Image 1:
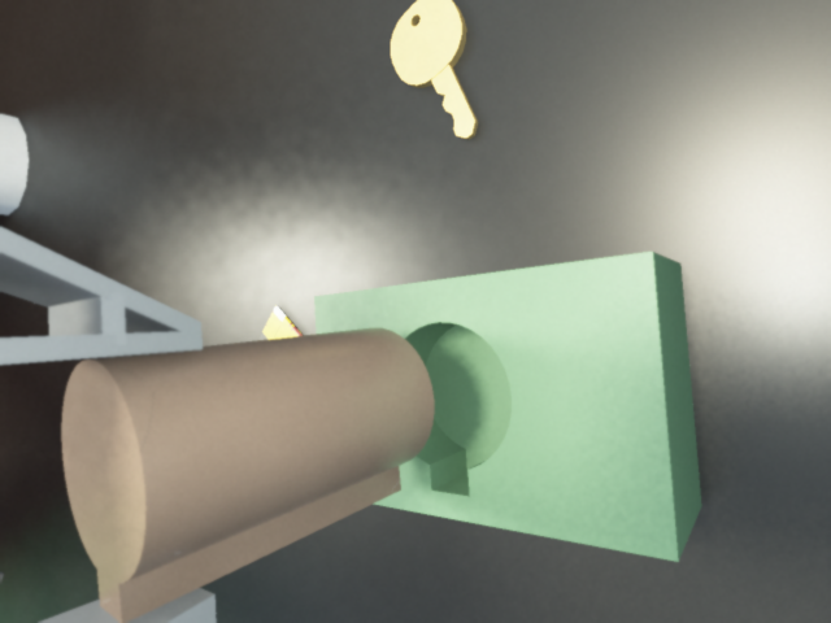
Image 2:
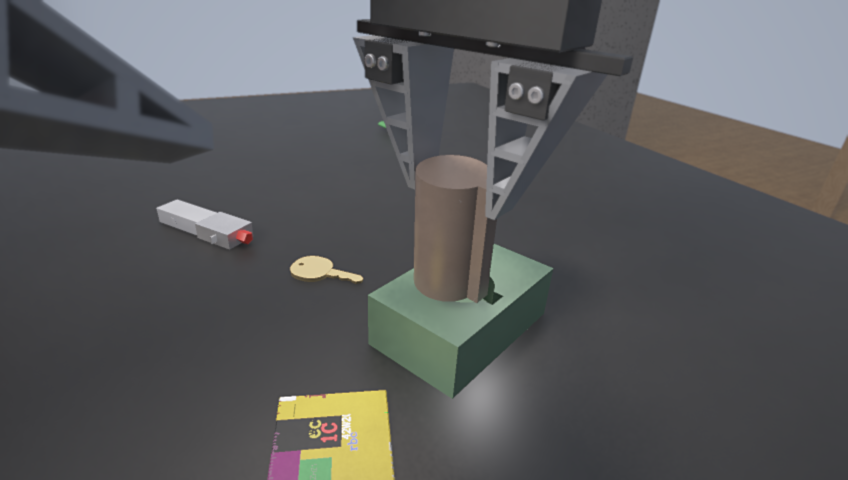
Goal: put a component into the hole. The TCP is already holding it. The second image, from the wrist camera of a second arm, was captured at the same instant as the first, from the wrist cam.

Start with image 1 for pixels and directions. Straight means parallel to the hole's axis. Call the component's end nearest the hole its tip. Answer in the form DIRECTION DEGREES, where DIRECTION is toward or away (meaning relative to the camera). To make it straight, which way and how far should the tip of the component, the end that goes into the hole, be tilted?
away 5

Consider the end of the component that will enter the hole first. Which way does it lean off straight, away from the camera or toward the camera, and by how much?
Toward the camera, 5°

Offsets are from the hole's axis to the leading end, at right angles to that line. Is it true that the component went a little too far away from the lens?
Yes

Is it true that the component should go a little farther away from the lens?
No

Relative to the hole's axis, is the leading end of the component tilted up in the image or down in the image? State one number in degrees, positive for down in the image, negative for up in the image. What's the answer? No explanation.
-1

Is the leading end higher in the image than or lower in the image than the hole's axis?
Higher

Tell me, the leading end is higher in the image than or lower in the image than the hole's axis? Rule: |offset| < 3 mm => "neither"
Higher
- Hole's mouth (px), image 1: (443, 396)
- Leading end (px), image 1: (379, 396)
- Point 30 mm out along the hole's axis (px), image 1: (366, 416)
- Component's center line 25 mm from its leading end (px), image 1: (301, 416)
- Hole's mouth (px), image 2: (461, 282)
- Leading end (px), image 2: (446, 279)
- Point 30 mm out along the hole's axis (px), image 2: (466, 237)
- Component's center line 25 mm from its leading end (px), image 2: (449, 242)
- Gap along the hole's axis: 8 mm
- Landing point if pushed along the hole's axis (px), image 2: (445, 292)
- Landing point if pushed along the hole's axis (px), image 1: (399, 391)

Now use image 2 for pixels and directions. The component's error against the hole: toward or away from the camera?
Toward
